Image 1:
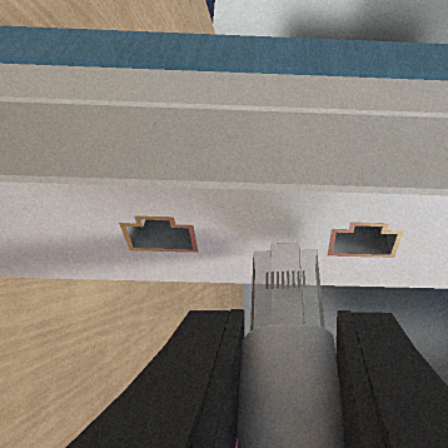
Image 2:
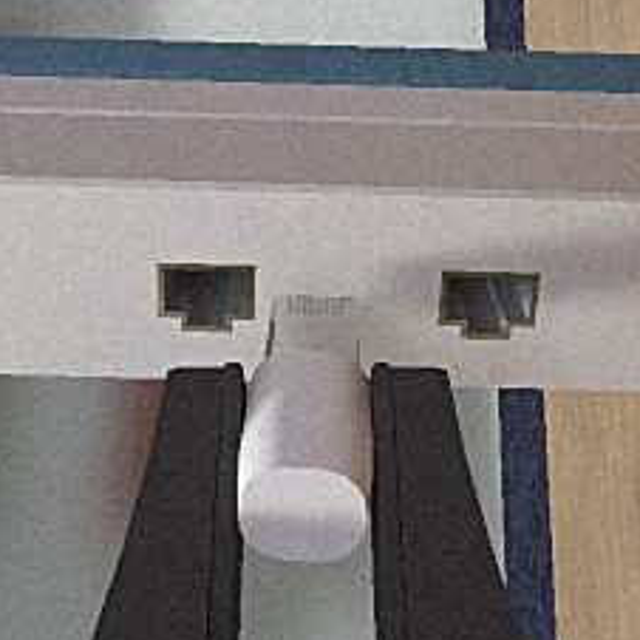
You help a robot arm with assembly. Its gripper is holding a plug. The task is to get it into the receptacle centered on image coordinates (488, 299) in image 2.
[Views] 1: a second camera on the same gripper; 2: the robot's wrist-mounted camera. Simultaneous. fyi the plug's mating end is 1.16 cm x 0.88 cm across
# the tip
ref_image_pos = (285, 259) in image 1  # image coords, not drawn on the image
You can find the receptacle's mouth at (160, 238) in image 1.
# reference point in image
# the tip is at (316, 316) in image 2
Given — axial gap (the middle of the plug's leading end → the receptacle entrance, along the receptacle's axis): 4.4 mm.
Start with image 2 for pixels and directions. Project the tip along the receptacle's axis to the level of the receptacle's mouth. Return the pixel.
(316, 297)
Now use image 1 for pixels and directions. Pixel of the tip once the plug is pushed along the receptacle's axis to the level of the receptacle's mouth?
(285, 240)
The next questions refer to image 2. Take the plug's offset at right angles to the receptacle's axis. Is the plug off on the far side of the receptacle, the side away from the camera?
No
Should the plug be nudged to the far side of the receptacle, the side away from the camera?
Yes
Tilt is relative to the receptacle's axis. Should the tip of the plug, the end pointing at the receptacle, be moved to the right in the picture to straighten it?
No
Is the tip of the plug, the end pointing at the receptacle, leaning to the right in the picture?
Yes
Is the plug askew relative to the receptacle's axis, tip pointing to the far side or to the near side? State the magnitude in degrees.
1° to the far side
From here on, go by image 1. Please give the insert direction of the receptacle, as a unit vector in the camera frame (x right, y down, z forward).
[0.00, -0.65, 0.76]
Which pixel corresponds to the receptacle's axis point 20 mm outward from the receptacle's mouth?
(127, 343)
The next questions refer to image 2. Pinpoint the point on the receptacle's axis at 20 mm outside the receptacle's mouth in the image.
(520, 399)
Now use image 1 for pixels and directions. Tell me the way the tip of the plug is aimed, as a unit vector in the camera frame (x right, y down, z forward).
[-0.05, -0.65, 0.76]
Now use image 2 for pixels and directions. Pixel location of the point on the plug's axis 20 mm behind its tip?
(308, 423)
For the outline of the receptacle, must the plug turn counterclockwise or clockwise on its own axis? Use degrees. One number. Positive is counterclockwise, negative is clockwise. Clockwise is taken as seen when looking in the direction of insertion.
-2
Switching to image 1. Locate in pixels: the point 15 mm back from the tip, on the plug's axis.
(287, 341)
